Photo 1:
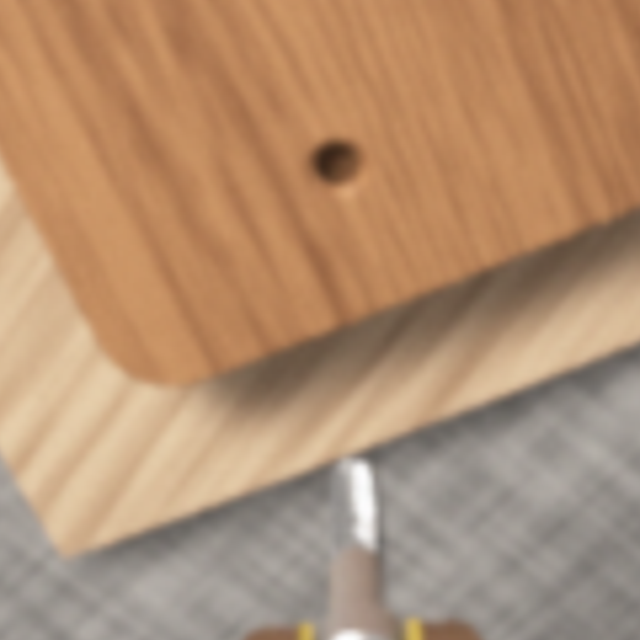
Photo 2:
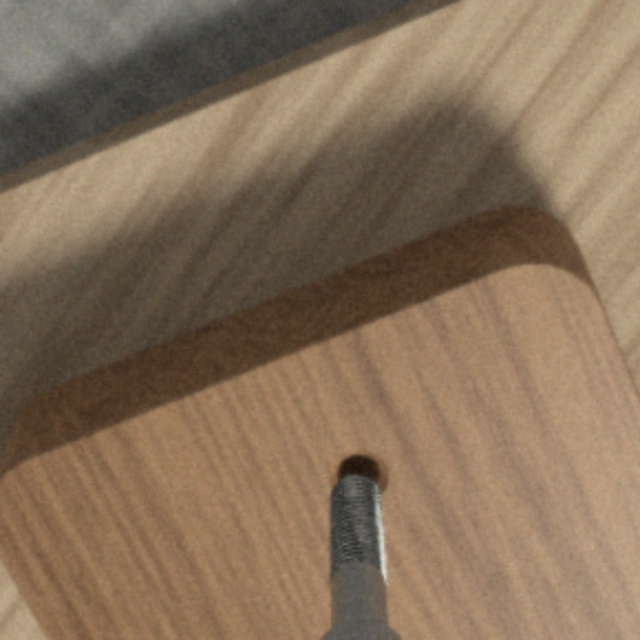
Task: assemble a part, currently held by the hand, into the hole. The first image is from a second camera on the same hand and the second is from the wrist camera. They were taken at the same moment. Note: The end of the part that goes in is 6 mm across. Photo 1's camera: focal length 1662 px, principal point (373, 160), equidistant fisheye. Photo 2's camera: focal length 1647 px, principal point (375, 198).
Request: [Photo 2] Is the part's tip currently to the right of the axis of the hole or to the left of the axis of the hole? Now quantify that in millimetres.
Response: 0.5 mm left

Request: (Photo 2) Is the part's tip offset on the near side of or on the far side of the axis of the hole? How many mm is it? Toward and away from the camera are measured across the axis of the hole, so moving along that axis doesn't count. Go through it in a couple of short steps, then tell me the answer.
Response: Photo 2: leading end at (355, 496), hole at (358, 477)
Photo 1: leading end at (354, 480), hole at (338, 168)
Let g be the gap along the axis, d the offset away from photo 2's camera, and s the offset to the right in photo 2
s ≈ -0.5 mm
In photo 2 it looks 2.1 mm out along the axis: 0.49 g + 0.87 d = 2.1
In photo 1 it looks 36.4 mm out along the axis: 0.34 g - 0.94 d + 0.01 s = 36.4
Solving: g = 44.5 mm, d = -22.6 mm
Final answer: 22.6 mm to the near side

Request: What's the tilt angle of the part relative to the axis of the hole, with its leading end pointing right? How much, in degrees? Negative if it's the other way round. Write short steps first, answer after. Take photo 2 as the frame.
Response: Leading end at (355, 496)
20 mm back along its center line: (358, 593)
If it were straight, that would be at (358, 593)
The difference has a component of 0.0 px right
At about 9.62 px/mm, that's 0.0 / 9.62 = 0.0 mm
Its rear end leans asin(0.0 / 20) = 0° that way
Final answer: 0
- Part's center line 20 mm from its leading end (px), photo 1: (358, 576)
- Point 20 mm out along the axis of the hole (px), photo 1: (340, 223)
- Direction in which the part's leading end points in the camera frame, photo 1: [-0.03, -0.34, 0.94]
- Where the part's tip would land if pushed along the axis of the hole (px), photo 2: (349, 336)
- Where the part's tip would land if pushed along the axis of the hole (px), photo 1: (348, 317)

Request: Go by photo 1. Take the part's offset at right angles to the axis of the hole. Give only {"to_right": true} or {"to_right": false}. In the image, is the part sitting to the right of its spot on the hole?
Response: {"to_right": true}

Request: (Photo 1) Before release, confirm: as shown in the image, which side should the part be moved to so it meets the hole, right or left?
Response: Left
